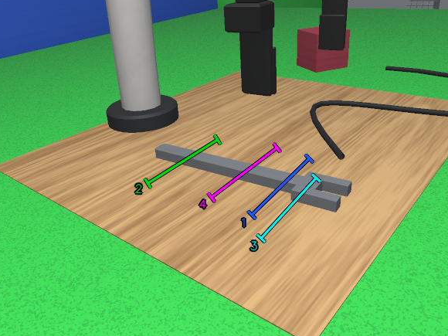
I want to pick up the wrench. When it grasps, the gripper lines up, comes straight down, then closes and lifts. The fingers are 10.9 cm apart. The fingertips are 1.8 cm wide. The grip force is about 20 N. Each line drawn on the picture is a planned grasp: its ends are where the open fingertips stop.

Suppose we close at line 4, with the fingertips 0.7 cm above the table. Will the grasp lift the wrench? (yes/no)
yes
